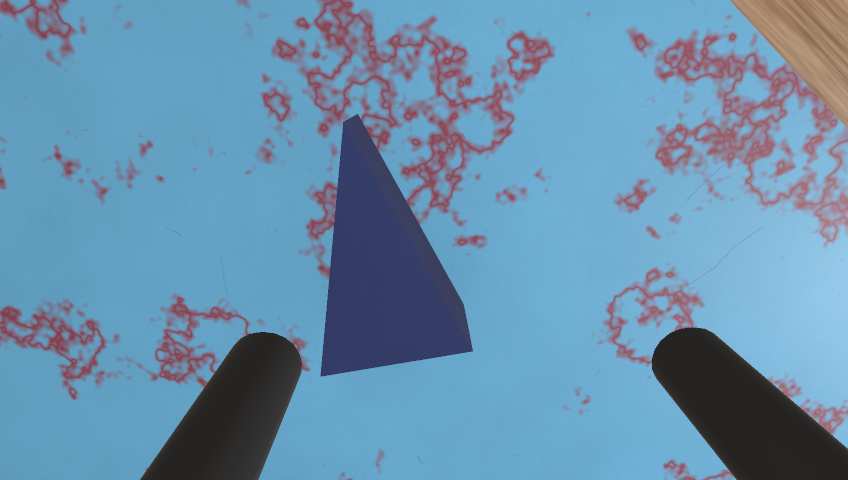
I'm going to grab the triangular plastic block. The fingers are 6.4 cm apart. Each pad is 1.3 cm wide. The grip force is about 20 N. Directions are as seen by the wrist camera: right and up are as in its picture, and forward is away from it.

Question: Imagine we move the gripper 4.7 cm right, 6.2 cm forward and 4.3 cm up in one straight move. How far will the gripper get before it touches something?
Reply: About 4.3 cm

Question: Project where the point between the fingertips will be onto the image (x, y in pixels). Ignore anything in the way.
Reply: (614, 168)

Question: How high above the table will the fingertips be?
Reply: -0.8 cm
